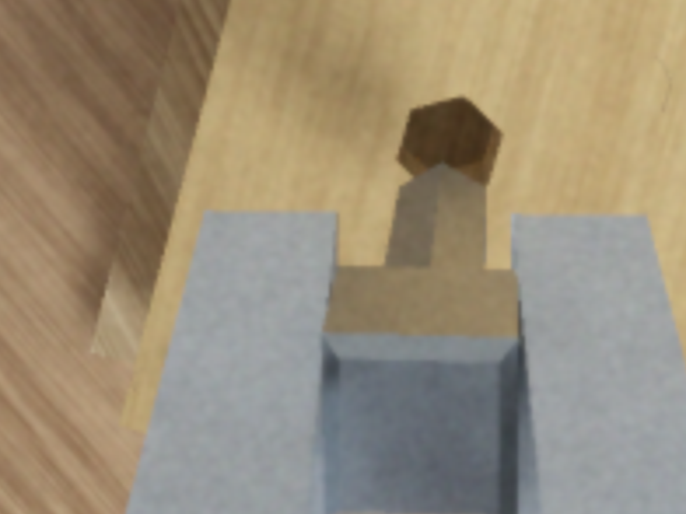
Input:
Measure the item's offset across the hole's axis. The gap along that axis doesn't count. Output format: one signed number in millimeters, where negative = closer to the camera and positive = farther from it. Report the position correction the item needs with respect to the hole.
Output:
-2.8
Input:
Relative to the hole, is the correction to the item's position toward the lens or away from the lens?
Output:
Toward the lens
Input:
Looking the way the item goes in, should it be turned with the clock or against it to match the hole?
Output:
With it
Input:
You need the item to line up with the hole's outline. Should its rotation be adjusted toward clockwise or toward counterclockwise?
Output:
It should be adjusted toward clockwise.
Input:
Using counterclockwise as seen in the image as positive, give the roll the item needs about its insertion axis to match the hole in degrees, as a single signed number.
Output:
-15
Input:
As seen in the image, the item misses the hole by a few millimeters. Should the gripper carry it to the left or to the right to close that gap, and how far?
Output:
To the right, 1.2 mm
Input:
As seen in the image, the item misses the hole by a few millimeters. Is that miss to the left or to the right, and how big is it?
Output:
To the left, 1.2 mm
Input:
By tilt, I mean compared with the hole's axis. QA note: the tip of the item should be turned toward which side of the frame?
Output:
Left
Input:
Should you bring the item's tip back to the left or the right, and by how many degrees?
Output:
The left, 3°
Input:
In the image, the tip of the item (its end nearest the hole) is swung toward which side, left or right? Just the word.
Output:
right
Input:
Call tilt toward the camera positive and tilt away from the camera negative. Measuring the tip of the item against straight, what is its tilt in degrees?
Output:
-2°
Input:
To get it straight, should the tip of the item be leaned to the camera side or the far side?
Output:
Lean it 2° to the camera side.
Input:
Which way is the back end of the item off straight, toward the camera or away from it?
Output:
Toward the camera, by 2°.
